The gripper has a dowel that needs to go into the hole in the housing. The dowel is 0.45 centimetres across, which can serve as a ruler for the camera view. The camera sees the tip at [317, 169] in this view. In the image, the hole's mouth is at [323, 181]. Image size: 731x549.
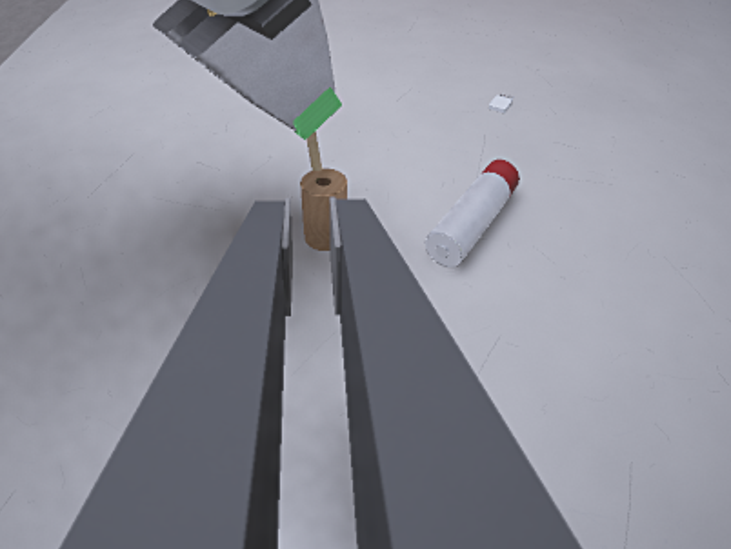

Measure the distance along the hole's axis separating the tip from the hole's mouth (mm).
6.1 mm
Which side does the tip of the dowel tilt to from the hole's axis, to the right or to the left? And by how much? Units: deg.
Right, 7°
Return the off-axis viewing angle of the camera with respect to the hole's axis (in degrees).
54°
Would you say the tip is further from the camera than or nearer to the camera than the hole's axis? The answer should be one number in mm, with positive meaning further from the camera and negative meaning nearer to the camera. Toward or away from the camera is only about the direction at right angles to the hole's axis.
0.4
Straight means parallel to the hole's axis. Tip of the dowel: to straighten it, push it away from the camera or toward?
Away
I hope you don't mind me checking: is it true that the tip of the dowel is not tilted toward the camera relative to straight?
No
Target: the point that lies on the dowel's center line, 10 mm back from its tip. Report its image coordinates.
[313, 146]
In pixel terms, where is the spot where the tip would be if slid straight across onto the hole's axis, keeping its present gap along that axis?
[323, 169]
